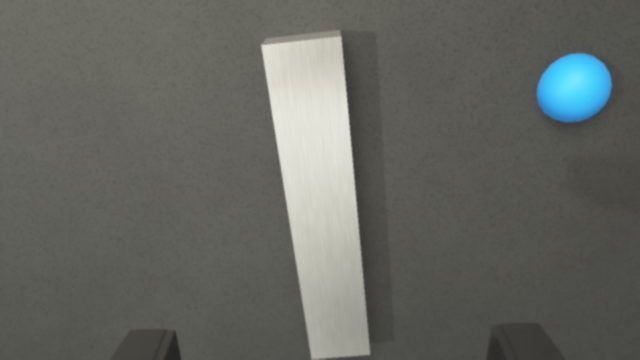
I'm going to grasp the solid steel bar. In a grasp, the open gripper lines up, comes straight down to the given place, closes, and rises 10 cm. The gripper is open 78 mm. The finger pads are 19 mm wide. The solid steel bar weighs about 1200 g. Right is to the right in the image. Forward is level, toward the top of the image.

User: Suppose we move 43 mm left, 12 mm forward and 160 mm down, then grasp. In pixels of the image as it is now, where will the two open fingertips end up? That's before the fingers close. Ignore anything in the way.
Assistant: [176, 114] and [321, 111]

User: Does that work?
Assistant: No.

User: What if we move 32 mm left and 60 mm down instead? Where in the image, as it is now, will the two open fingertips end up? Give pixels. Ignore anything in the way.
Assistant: [135, 232] and [348, 228]

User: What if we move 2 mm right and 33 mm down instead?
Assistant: [216, 277] and [463, 272]
